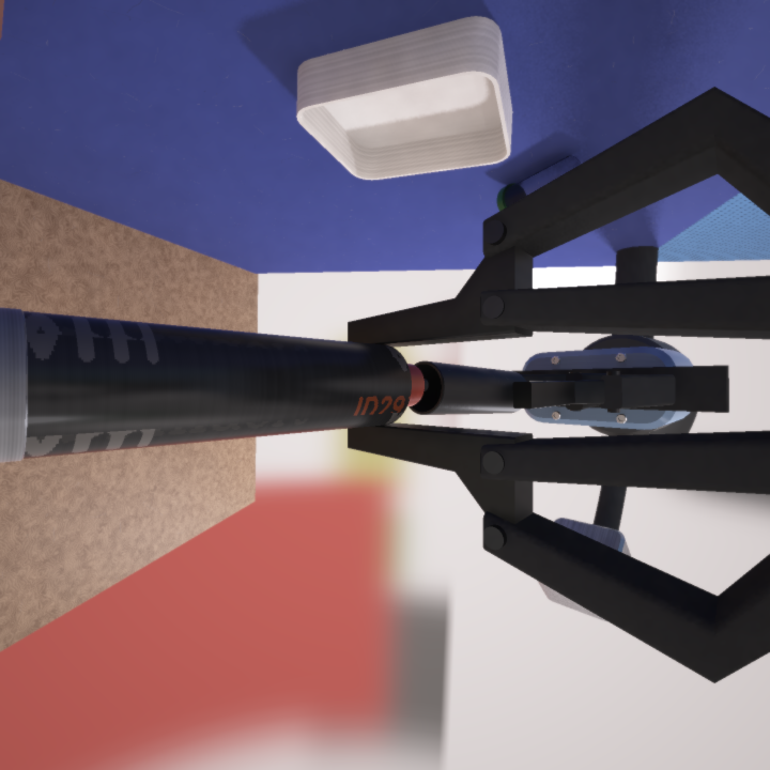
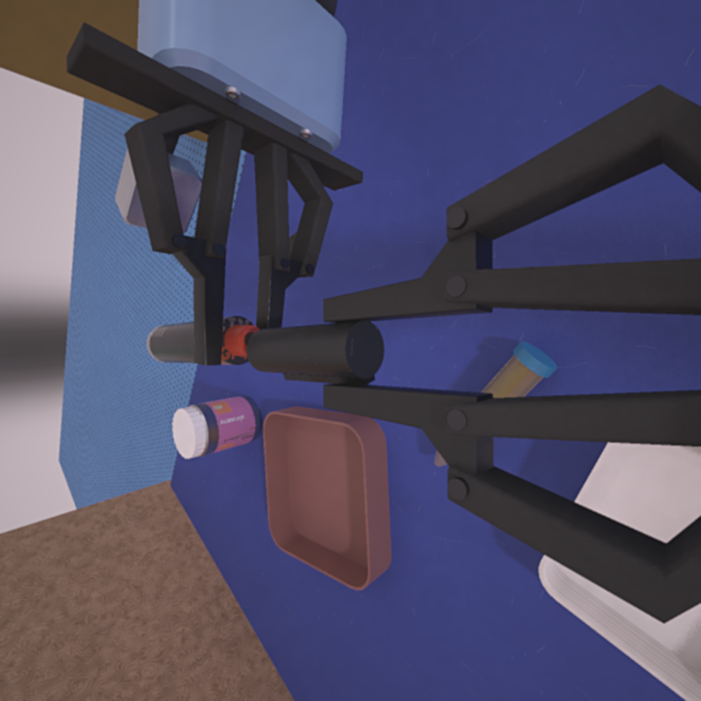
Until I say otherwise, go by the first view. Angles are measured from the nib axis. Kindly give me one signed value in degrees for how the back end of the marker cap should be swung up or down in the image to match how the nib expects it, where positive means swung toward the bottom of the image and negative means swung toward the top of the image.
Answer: -2°

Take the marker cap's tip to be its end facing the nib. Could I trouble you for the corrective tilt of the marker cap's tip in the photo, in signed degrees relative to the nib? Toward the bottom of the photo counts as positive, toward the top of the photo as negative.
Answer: +2°

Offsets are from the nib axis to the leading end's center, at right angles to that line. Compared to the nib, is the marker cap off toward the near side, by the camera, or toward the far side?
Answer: Toward the far side, 4.5 mm.

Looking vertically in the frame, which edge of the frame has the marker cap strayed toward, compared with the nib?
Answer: The bottom edge
